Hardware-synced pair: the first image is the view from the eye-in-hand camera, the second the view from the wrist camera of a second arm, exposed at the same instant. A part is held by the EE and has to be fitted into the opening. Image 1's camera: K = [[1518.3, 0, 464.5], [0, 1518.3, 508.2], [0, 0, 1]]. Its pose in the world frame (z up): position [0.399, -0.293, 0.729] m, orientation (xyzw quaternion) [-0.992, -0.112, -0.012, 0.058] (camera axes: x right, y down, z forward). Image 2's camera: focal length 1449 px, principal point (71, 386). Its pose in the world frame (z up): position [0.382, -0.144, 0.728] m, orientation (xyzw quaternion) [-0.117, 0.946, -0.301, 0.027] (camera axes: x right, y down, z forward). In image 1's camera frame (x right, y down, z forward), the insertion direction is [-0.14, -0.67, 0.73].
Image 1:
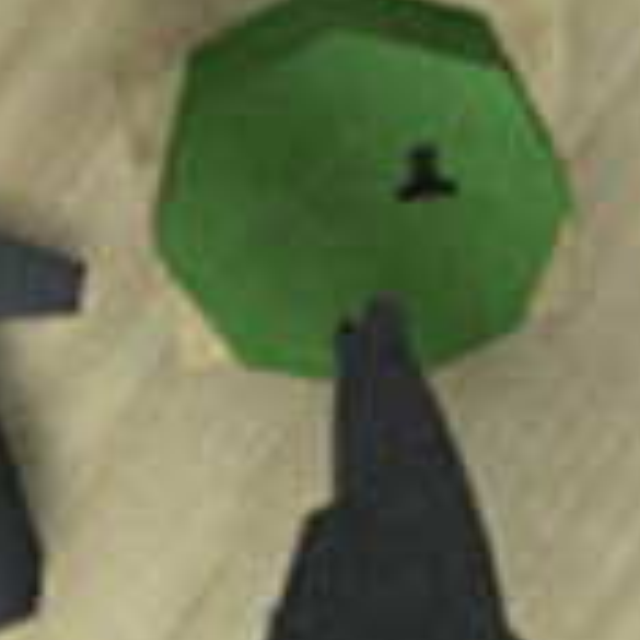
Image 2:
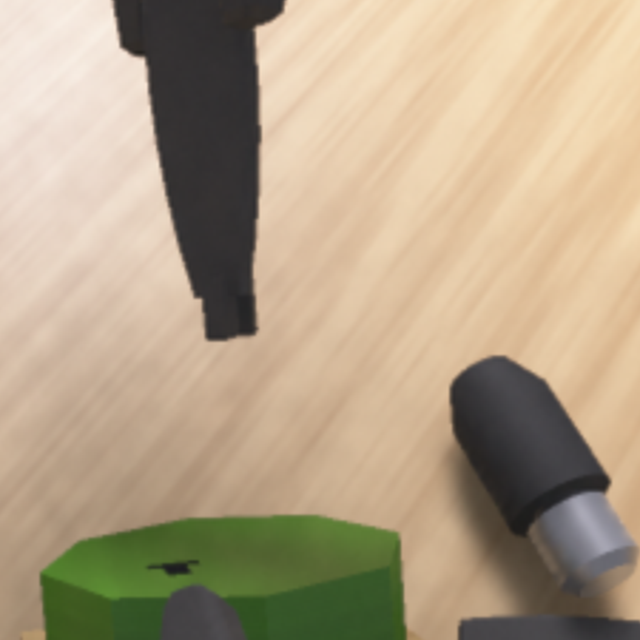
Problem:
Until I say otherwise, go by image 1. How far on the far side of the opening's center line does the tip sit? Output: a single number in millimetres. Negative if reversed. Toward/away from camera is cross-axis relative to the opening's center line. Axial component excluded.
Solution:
-2.6

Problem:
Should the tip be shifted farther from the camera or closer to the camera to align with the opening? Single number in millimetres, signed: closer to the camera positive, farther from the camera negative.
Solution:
-2.6

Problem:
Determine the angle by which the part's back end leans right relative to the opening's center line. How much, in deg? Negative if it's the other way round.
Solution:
1

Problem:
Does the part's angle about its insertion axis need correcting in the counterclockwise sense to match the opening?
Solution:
Yes.

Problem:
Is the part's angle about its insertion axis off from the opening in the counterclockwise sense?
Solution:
No.
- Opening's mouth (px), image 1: (424, 172)
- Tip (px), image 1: (373, 317)
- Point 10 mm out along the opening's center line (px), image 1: (435, 218)
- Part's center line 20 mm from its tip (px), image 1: (396, 443)
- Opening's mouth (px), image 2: (175, 568)
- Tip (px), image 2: (225, 338)
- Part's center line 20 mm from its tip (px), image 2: (211, 182)
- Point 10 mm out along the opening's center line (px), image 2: (169, 494)
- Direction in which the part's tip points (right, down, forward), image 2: [0.10, 0.99, 0.11]
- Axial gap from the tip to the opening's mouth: 29.7 mm
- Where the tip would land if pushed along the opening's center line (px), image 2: (243, 564)
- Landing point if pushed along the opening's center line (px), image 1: (348, 167)
